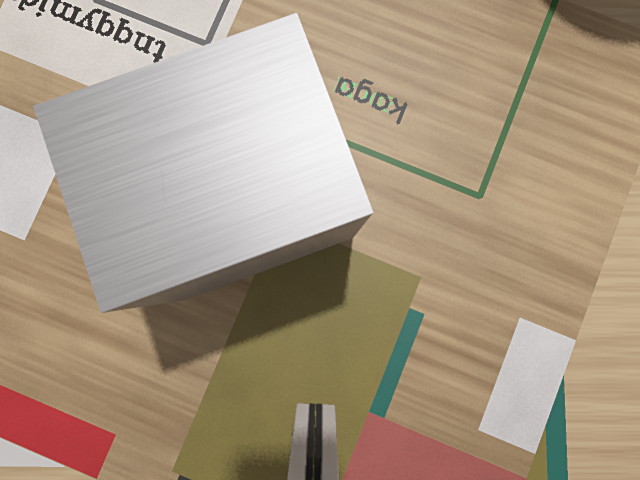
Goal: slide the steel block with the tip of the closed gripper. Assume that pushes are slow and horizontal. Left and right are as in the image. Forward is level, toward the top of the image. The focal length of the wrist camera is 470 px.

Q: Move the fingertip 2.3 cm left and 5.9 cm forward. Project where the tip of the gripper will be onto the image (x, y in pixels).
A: (238, 221)

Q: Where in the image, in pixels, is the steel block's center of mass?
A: (228, 186)

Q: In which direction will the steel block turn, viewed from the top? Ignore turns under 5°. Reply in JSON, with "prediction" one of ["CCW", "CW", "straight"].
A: {"prediction": "straight"}

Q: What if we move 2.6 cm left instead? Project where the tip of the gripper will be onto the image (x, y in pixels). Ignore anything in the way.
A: (224, 428)

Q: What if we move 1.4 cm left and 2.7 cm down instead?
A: (273, 402)
